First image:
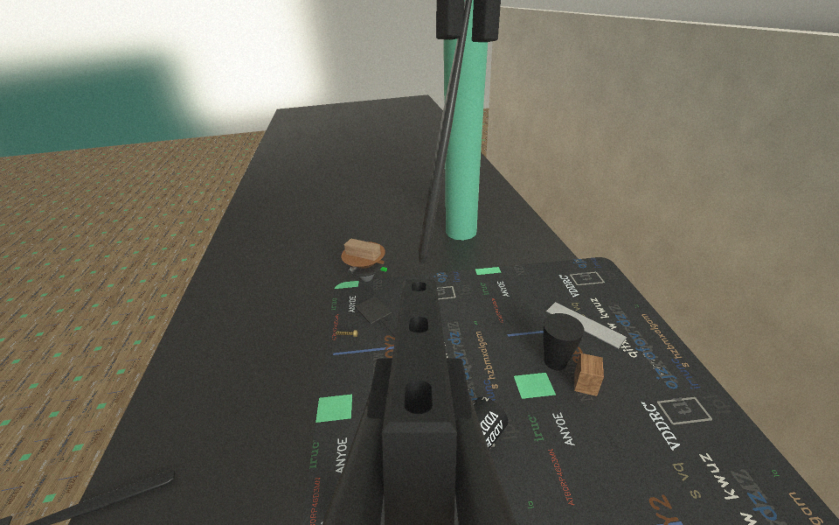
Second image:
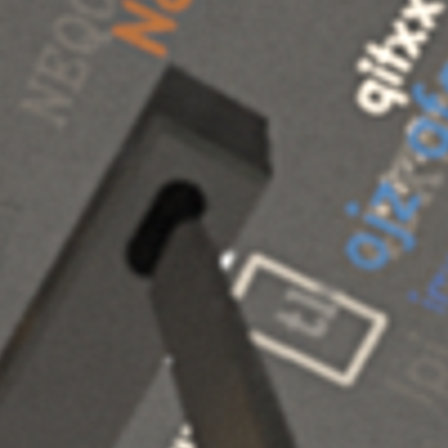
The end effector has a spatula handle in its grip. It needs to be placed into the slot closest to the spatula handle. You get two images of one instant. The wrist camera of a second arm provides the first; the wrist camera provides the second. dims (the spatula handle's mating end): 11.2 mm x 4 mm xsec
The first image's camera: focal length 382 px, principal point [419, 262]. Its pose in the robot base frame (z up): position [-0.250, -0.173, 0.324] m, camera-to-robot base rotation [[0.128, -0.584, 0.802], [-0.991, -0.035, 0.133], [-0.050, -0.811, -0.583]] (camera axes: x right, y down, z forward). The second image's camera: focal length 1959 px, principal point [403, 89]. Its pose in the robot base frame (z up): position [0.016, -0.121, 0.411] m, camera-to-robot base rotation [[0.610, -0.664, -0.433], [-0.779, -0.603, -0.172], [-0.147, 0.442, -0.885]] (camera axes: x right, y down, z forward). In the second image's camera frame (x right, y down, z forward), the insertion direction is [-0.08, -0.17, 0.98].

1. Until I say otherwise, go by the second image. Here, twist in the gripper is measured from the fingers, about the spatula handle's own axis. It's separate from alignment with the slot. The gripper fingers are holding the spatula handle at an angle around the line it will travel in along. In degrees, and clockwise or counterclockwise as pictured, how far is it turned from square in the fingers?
26.7 degrees, clockwise
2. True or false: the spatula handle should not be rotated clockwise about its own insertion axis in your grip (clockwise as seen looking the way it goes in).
True
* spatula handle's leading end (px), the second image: [175, 253]
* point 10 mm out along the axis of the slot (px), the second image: [162, 250]
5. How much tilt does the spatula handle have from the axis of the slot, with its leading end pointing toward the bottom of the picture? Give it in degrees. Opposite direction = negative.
-5.2
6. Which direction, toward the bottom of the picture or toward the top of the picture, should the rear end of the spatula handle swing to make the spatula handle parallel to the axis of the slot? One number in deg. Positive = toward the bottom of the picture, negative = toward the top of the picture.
-5.2
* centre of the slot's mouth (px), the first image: [418, 286]
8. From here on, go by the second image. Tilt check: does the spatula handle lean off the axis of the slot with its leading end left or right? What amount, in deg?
8.2° left
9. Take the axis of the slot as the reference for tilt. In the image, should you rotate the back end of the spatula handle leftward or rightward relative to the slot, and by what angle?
Leftward, 8.2°
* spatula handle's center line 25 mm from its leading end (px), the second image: [203, 333]
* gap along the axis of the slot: 11.8 mm
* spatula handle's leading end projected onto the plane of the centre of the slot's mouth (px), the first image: [421, 285]
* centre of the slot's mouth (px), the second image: [165, 229]
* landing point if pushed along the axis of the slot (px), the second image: [178, 228]
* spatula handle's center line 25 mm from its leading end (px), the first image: [431, 206]
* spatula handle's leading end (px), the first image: [421, 261]
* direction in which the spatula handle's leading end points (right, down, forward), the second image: [-0.23, -0.26, 0.94]
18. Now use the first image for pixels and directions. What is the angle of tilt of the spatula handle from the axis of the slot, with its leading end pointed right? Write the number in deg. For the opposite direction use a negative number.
-9.8
